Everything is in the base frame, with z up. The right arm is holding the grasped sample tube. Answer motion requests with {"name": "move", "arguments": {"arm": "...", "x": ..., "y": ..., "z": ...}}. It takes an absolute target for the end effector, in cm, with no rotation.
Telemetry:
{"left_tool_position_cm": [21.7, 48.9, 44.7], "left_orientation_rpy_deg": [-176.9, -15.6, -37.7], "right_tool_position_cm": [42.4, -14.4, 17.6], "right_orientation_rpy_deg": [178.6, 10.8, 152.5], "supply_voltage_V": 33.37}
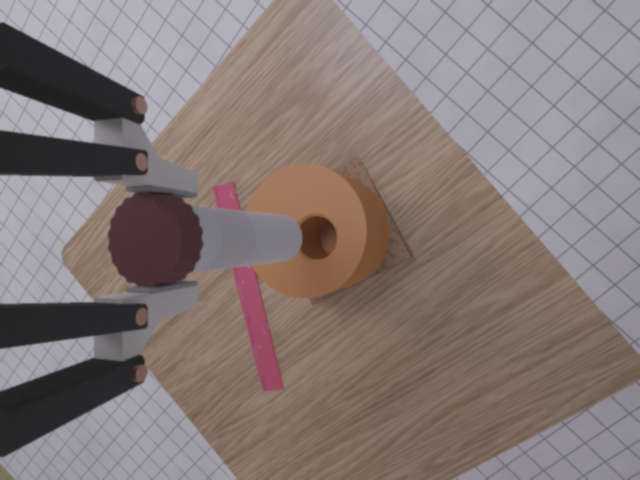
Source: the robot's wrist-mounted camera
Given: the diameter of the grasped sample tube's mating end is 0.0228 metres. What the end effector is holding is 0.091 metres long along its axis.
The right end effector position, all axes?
[42.4, -14.4, 17.6]
